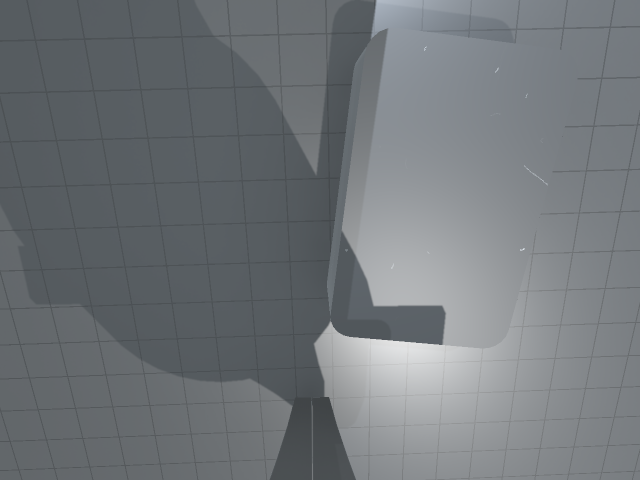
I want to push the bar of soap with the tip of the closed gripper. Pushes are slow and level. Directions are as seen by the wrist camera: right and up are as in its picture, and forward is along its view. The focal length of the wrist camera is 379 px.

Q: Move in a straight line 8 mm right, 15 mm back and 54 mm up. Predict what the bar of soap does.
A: It slides, and turns clockwise by about 10° (seen from above).
